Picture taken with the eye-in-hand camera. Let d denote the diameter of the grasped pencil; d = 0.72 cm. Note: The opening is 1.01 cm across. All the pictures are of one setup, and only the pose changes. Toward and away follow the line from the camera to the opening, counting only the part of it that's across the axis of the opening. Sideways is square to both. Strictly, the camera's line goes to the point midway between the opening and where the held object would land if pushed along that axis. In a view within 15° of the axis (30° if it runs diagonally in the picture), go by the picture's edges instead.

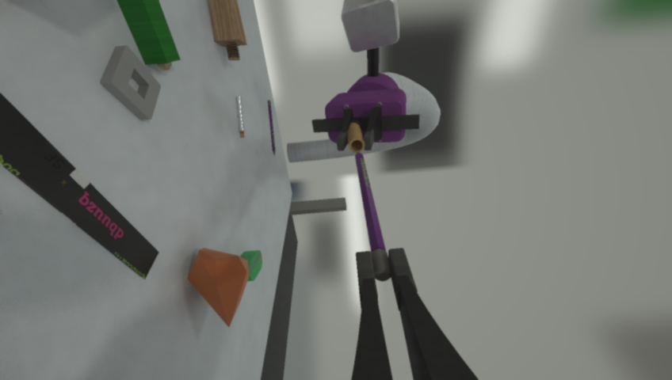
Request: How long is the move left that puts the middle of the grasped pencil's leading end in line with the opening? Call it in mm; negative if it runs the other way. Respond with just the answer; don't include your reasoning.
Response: 0.0

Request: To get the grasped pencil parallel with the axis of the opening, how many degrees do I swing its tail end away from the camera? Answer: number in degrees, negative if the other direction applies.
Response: 0

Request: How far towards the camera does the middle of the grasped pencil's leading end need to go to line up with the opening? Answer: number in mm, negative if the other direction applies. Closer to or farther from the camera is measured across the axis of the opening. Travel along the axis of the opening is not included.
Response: 0.0

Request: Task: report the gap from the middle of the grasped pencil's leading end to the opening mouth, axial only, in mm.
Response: 10.6

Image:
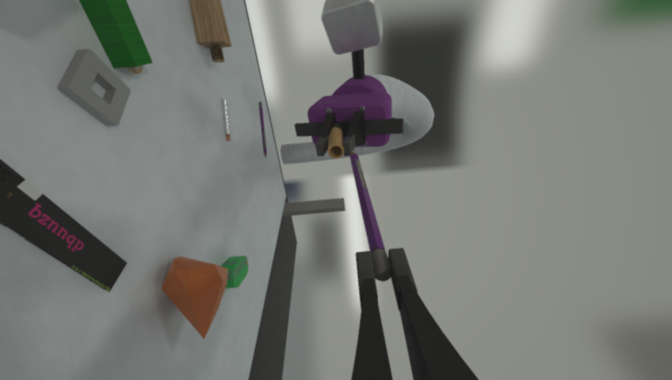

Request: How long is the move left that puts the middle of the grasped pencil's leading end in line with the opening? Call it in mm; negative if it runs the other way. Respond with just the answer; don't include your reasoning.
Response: 13.6

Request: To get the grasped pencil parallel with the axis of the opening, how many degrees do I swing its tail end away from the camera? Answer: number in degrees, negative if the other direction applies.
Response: 0

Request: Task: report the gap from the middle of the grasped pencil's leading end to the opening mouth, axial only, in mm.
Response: 2.0

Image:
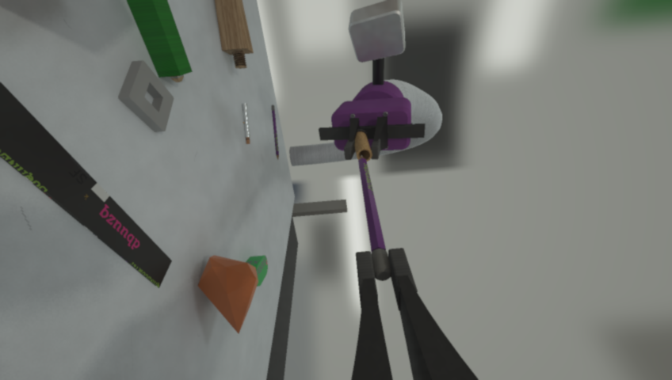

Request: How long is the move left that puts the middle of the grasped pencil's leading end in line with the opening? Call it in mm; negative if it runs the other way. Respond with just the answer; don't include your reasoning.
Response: -2.6

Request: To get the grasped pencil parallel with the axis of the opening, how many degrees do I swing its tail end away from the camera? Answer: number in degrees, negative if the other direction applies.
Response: 2

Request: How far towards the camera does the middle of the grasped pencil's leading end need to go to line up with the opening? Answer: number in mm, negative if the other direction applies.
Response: -4.8

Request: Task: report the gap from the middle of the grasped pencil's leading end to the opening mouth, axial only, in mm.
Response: 10.4

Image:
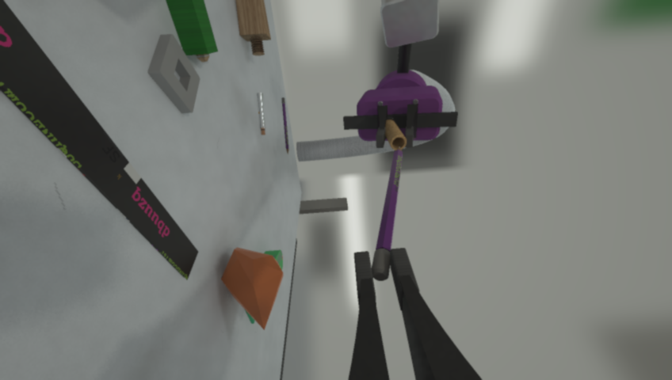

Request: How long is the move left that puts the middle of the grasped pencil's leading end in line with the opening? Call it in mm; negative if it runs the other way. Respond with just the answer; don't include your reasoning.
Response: -0.9

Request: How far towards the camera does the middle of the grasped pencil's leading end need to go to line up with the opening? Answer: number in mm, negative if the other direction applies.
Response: -1.0

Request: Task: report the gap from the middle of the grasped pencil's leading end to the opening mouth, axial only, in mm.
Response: 9.4

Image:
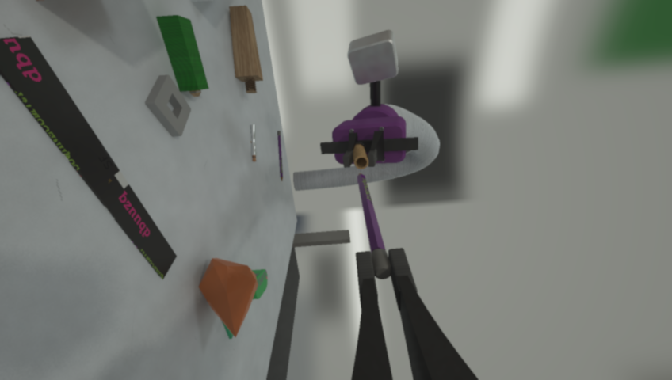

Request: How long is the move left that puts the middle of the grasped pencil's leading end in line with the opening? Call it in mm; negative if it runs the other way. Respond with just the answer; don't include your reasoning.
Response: -3.5

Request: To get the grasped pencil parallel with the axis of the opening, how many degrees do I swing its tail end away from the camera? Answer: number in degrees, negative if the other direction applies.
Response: 2

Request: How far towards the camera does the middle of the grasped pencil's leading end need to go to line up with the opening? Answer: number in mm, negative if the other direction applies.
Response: 0.8

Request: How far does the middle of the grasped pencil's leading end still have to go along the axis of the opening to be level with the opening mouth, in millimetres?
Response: Hard to tell at this size: about 21 to 46 mm. A closer look would help.
